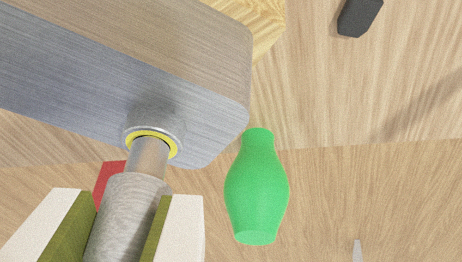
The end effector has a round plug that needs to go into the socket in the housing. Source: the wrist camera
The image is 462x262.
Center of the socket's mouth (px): [151, 146]
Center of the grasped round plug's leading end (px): [152, 143]
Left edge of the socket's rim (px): [132, 141]
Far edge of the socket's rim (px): [149, 155]
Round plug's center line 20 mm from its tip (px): [134, 211]
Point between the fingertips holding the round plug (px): [132, 216]
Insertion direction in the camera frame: [0.07, -0.79, 0.61]
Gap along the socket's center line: 1.1 mm
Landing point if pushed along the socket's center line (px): [152, 140]
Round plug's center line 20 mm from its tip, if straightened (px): [134, 211]
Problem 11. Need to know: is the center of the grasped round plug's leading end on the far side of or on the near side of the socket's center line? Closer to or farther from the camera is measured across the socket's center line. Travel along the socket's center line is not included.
Near side
